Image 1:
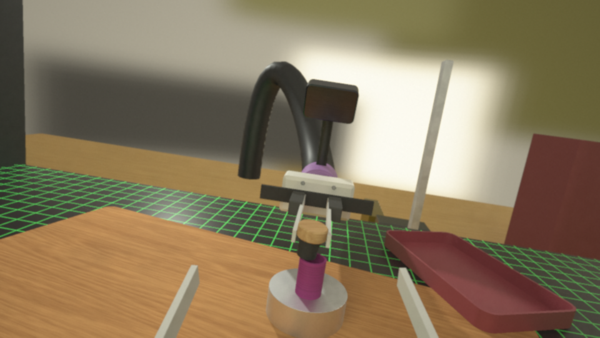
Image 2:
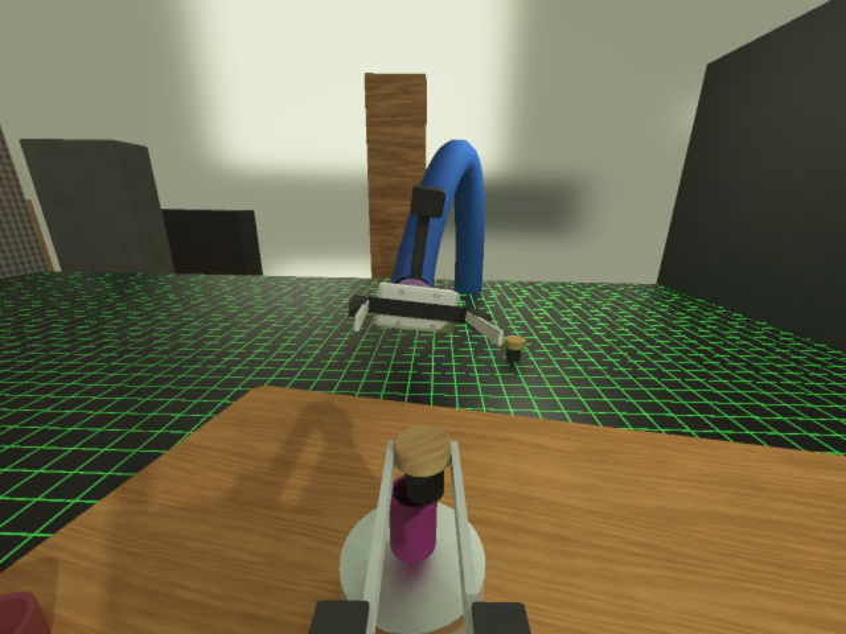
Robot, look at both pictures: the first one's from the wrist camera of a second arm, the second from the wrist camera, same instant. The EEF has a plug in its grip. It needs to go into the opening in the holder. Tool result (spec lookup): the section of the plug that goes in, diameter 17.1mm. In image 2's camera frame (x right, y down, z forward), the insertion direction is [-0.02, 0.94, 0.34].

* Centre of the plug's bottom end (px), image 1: (306, 254)
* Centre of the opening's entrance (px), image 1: (313, 258)
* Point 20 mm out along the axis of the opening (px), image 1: (316, 234)
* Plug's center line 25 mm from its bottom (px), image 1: (313, 226)
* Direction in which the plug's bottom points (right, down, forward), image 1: [-0.22, 0.94, 0.25]
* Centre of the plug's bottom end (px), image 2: (426, 491)
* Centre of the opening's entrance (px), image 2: (413, 491)
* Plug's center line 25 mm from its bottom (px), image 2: (421, 441)
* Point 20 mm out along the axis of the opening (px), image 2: (413, 453)
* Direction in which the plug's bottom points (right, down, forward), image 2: [0.08, 0.96, 0.28]
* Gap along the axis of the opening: 1.0 mm
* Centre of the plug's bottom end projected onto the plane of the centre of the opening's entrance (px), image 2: (426, 493)
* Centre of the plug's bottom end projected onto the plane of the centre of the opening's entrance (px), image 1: (306, 256)

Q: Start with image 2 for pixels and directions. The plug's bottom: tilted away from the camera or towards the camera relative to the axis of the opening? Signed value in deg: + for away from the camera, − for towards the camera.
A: -3.7

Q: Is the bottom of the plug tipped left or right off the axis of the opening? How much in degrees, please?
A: Right, 5.3°

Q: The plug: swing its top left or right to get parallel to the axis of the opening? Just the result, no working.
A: Right

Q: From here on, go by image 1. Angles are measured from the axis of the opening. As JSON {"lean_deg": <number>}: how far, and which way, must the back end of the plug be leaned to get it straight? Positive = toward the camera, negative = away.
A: {"lean_deg": -3.6}

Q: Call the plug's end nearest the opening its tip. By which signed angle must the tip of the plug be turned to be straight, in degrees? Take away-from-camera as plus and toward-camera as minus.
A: -3.6°
